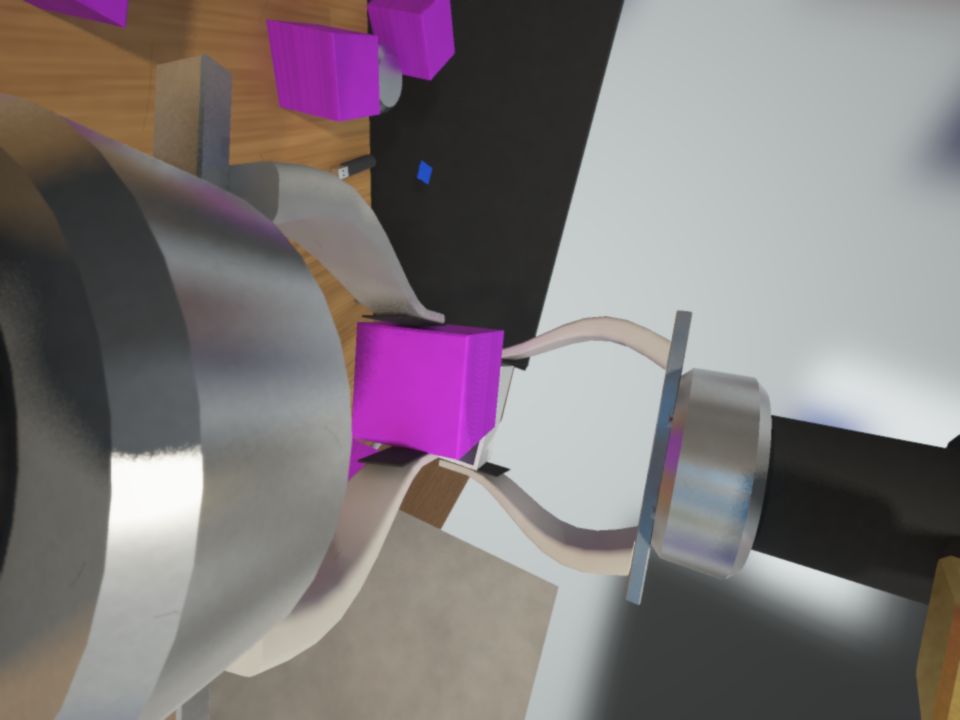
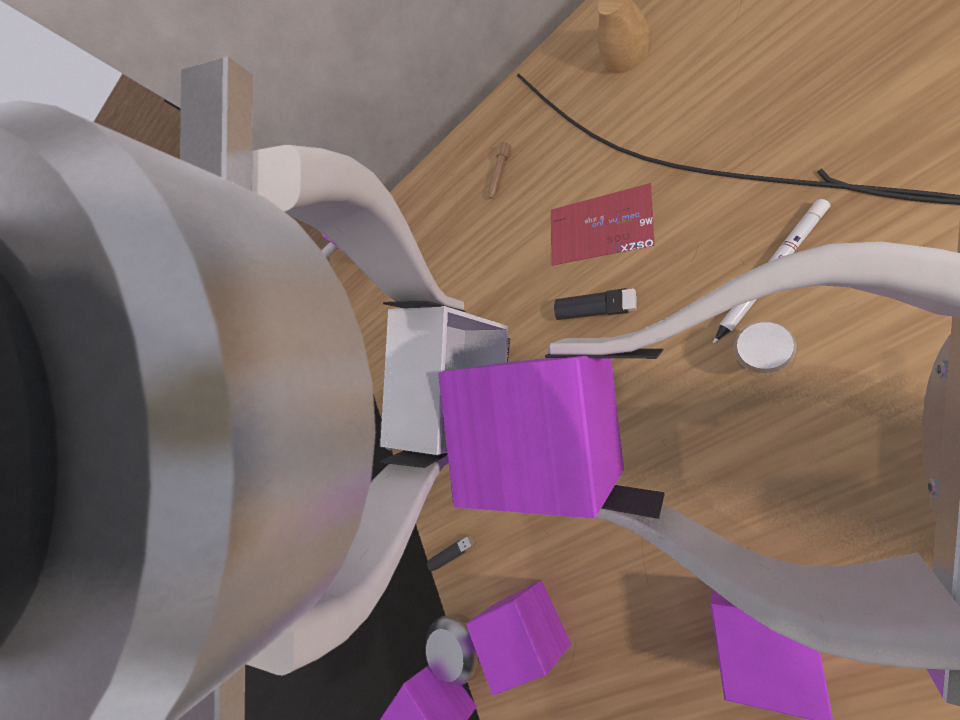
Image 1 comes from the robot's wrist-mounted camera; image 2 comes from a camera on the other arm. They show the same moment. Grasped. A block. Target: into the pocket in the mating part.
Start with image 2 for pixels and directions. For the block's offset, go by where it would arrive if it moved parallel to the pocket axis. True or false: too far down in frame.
True
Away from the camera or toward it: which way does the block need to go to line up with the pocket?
away
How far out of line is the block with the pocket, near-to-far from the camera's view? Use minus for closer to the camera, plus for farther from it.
-3.3 mm
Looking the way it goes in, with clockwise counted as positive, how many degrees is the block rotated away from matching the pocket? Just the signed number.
-7
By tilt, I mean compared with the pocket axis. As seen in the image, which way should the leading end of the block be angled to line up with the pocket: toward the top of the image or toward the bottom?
top
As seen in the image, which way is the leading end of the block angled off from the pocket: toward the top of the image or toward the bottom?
bottom
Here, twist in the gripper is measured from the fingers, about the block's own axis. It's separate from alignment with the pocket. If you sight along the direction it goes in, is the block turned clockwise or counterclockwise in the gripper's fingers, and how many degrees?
Clockwise, 6 degrees
